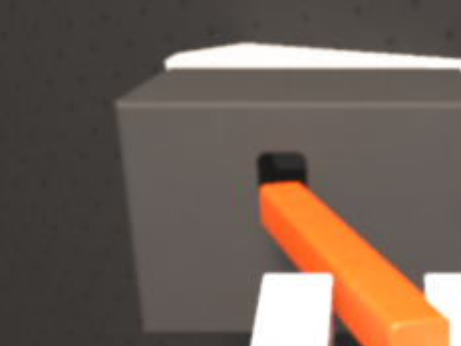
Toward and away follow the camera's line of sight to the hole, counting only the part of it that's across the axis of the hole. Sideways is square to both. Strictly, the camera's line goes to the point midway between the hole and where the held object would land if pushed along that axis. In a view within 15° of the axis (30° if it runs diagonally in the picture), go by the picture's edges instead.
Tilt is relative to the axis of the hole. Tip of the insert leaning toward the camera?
No
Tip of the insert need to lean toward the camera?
Yes
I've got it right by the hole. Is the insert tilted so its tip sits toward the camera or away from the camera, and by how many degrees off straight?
Tip away from the camera, 8°
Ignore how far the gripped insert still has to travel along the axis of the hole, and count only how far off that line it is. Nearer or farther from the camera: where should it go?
nearer
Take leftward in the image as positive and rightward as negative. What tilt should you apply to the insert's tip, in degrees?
-19°
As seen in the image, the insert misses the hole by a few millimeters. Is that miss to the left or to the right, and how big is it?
To the right, 1.5 mm
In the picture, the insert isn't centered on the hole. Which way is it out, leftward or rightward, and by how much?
Rightward, 1.5 mm
